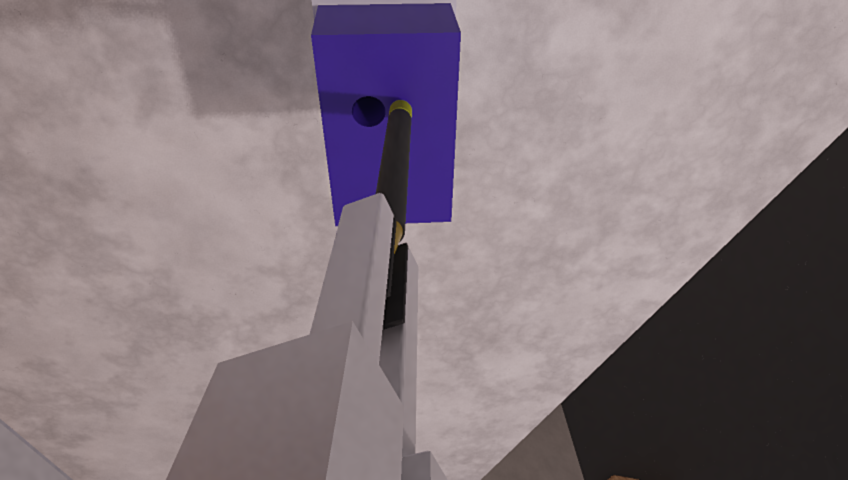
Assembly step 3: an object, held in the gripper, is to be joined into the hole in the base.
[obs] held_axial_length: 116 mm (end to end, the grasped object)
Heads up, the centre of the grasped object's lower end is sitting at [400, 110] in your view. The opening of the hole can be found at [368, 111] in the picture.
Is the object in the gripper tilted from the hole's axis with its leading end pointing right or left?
right
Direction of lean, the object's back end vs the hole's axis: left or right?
left
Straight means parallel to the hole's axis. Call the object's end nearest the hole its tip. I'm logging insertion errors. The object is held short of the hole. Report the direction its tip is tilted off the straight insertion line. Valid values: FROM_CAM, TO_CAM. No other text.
FROM_CAM
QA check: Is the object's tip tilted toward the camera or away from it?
The tip is tilted 8° away from the camera.
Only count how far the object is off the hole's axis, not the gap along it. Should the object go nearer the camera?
No
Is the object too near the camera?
Yes
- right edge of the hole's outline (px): [385, 111]
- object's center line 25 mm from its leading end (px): [398, 132]
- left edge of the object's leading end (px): [392, 110]
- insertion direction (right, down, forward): [-0.07, -0.65, 0.76]
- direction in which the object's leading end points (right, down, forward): [0.00, -0.53, 0.85]
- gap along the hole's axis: 2.7 mm
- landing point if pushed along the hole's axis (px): [400, 107]
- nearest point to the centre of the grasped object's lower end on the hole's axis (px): [368, 114]
